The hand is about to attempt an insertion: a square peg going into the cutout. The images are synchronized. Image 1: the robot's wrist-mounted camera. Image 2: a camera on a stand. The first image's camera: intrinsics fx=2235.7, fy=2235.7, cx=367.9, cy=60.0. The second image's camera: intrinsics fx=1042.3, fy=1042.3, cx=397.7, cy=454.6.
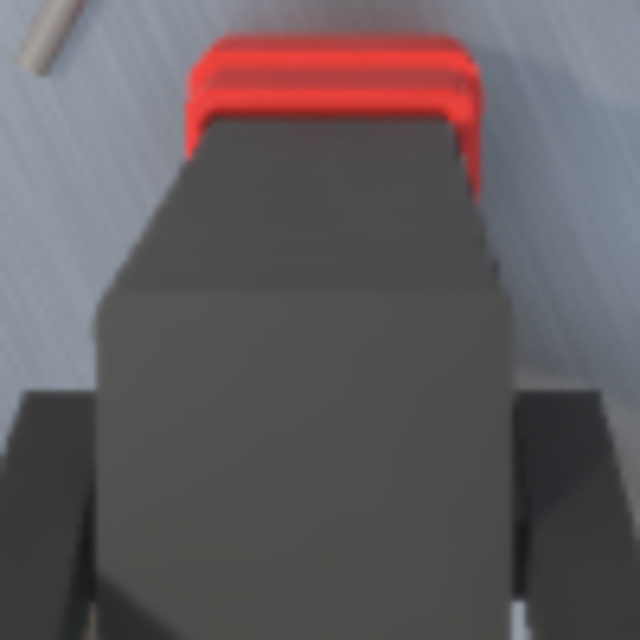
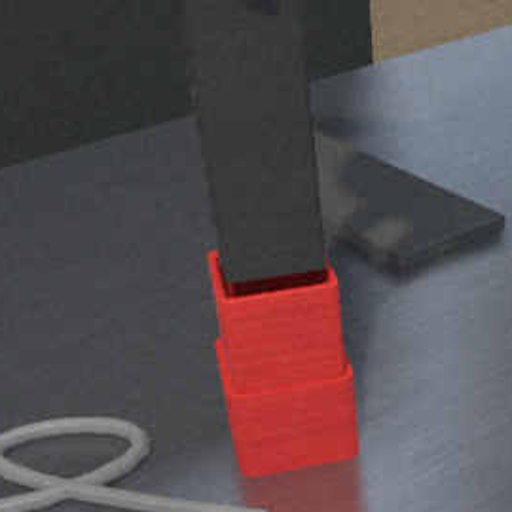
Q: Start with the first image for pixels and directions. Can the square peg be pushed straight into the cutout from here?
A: Yes. It's lined up and straight, so push it straight in.
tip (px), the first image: (330, 241)
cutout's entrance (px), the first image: (329, 235)
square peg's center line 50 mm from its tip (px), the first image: (320, 341)
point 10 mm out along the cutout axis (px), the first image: (327, 251)
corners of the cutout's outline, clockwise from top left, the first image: (204, 111), (454, 112), (453, 357), (206, 357)
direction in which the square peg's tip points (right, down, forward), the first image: [0.00, -0.09, 1.00]
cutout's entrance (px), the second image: (270, 267)
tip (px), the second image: (269, 254)
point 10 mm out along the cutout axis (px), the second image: (266, 232)
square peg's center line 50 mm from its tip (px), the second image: (244, 62)
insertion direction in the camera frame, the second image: [0.04, 0.80, 0.60]
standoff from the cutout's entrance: 4 mm
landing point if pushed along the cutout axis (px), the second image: (270, 267)
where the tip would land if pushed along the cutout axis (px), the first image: (330, 236)
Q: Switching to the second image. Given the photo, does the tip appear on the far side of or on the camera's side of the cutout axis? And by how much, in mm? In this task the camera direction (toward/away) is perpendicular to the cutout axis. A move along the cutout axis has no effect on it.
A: 0 mm
